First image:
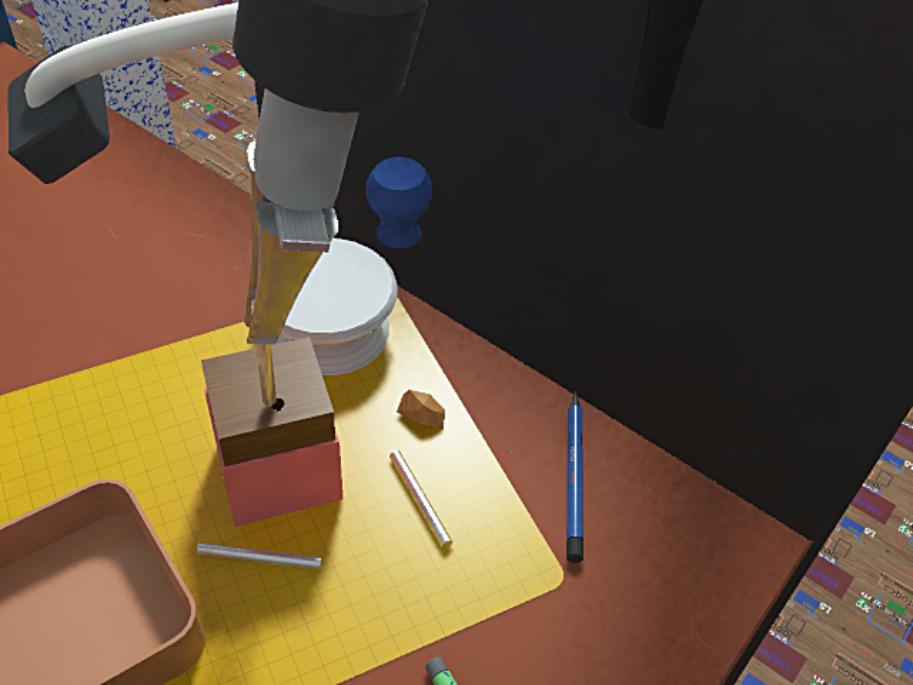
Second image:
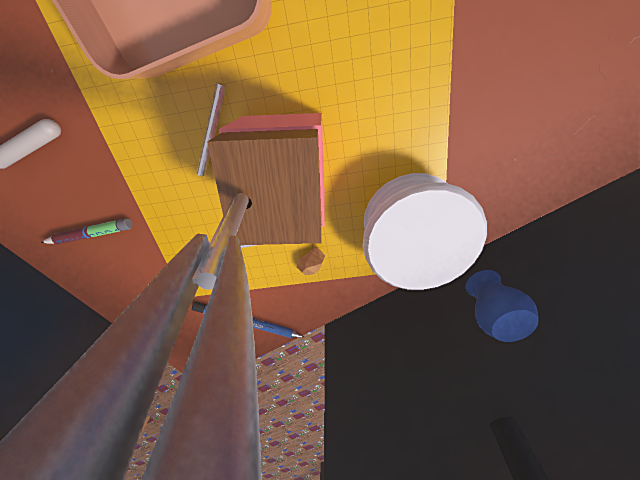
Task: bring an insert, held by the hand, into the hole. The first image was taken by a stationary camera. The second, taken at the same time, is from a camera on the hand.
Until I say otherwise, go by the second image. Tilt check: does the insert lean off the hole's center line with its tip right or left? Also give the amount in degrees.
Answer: left, 4°
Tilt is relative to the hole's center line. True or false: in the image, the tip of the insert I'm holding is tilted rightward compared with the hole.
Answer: False
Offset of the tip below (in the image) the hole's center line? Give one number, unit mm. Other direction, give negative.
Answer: -4
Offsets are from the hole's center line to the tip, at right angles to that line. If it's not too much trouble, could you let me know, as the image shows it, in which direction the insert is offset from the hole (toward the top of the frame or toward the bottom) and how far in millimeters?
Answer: Toward the top of the frame, 4 mm
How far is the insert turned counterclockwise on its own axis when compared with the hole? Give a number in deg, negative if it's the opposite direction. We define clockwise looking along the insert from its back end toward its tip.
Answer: -6
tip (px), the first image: (269, 400)
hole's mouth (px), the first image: (277, 403)
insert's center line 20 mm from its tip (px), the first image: (266, 376)
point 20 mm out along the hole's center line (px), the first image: (274, 382)
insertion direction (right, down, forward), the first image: [-0.05, 0.66, 0.75]
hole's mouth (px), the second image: (245, 202)
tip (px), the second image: (241, 199)
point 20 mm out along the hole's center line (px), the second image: (236, 216)
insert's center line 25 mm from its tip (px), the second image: (233, 218)
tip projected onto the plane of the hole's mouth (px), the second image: (243, 196)
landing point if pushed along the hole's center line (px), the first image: (270, 405)
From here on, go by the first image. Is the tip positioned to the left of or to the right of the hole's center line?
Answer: left
